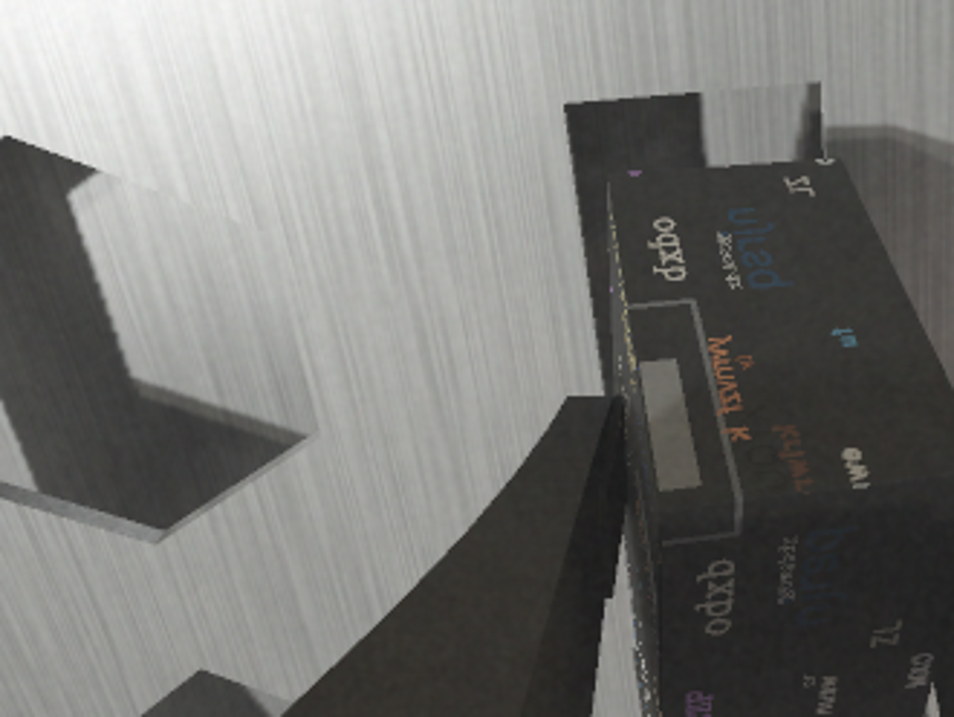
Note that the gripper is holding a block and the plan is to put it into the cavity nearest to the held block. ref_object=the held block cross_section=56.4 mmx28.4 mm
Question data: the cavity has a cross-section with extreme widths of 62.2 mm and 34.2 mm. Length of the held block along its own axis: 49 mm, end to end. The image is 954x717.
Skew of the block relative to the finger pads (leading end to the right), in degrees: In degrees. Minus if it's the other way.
-10
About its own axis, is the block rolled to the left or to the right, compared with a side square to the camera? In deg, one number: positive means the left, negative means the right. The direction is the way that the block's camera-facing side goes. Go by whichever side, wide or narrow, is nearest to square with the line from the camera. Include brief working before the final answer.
Across its leading end, its midline runs from (612, 349) to (820, 329)
Square to the camera, that would run from (615, 365) to (819, 313)
So it's rolled about 12° to the right
=> -12
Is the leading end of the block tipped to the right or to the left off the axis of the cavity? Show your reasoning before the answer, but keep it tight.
Leading end at (718, 339)
30 mm back along its center line: (763, 521)
If it were straight, that would be at (730, 482)
The difference has a component of 29.8 px to the right
At about 9.07 px/mm, that's 29.8 / 9.07 = 3.3 mm
Its rear end leans asin(3.3 / 30) = 6° that way, so its leading end points to the left
=> Left
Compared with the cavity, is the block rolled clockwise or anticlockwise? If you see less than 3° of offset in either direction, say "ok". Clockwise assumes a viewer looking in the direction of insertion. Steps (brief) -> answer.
Across its leading end, its midline runs from (612, 349) to (820, 329)
Matched to the cavity, that would run from (613, 356) to (820, 323)
So it's rolled about 5° clockwise
=> Clockwise
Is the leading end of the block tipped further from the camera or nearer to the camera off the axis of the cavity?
Nearer
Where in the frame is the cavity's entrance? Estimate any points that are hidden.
(712, 301)
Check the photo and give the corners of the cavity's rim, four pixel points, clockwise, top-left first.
(563, 103), (823, 81), (838, 467), (617, 488)
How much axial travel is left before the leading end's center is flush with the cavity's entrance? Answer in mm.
9.2 mm
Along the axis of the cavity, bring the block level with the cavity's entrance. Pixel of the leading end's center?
(715, 306)
